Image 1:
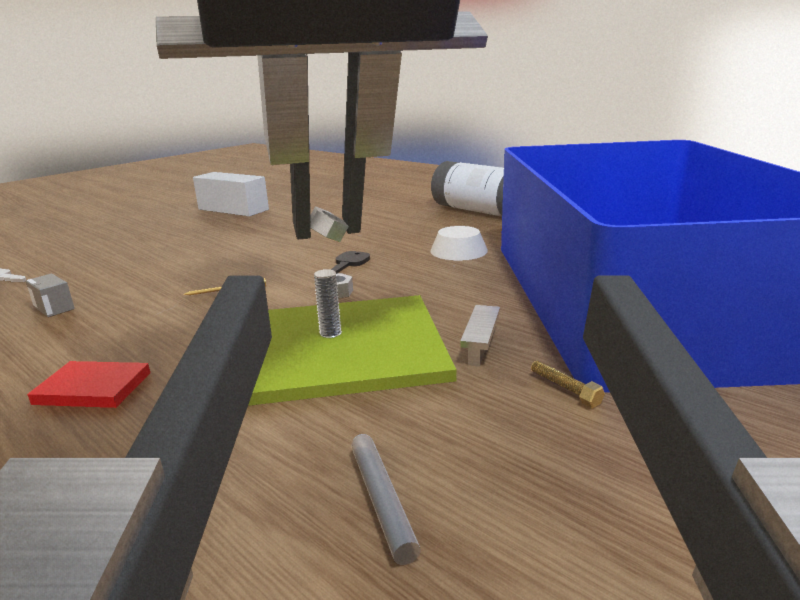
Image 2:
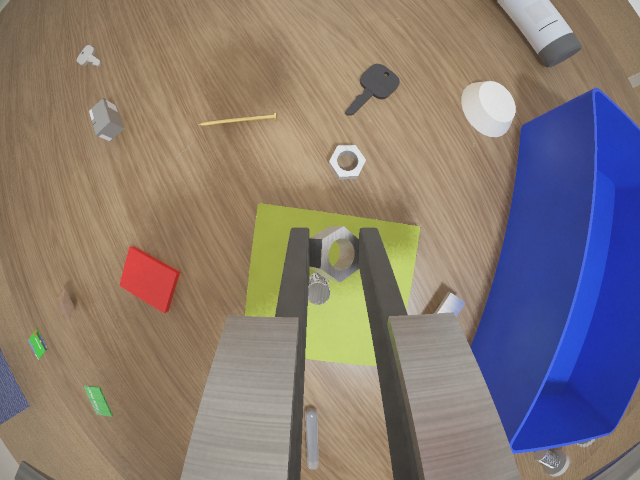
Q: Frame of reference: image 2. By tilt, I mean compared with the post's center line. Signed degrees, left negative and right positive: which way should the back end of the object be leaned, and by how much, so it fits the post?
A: -33°
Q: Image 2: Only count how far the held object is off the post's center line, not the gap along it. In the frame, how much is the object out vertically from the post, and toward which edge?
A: 21 mm, toward the top edge
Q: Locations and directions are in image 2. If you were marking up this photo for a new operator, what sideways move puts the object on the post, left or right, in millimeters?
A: Left, 4 mm
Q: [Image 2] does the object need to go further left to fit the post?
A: yes
